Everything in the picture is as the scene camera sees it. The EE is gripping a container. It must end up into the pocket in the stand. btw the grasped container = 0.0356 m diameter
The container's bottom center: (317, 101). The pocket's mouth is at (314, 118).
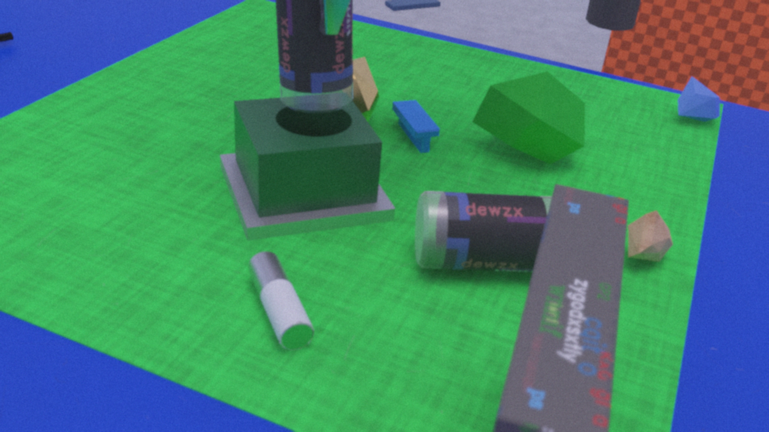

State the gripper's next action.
Swing the container's top 3° to the right and 5° nearer to the camera, pivoting on its bottom. Shift the container 1.2 mm to the left and 2.3 mm further from the camera. Then push it straight in.
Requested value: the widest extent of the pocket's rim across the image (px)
76
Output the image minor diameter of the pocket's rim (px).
34
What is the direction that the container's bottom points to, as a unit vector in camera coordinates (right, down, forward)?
[-0.01, 0.88, 0.48]
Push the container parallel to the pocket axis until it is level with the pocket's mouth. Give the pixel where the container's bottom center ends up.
(316, 121)
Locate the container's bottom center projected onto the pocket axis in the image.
(314, 99)
